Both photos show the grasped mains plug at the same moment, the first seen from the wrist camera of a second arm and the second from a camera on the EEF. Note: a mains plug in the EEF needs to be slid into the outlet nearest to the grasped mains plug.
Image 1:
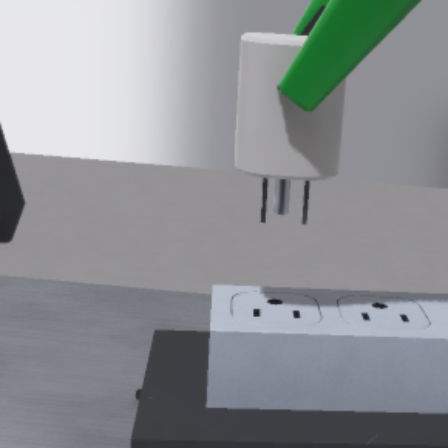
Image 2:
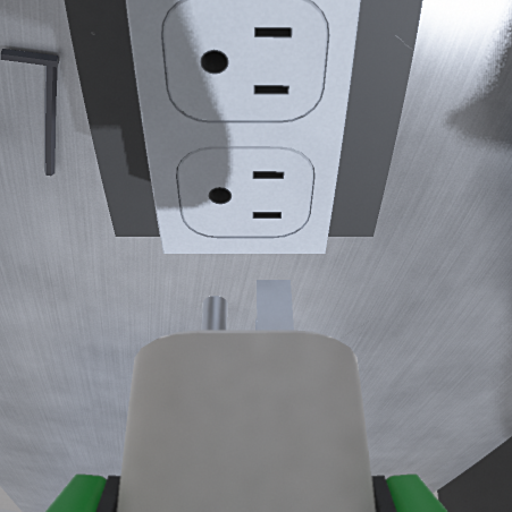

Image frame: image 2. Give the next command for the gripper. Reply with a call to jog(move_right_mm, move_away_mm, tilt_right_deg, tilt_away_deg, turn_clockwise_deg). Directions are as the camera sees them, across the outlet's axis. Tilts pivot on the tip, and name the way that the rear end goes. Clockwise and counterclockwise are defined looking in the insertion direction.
jog(0.0, 0.0, 0, 0, 0)
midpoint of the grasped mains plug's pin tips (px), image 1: (282, 218)
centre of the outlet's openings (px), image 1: (275, 308)
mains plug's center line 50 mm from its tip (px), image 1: (292, 58)
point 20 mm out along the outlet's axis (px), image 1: (279, 248)
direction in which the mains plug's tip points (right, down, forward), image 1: [-0.07, 0.97, 0.24]
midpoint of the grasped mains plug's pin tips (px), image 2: (245, 301)
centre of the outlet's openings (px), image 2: (245, 195)
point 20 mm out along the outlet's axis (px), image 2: (245, 261)
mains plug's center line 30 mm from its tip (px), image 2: (246, 446)
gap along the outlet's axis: 30.1 mm
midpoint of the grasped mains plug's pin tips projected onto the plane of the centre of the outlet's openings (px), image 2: (245, 195)
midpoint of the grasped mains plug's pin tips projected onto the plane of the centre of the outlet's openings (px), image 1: (276, 308)
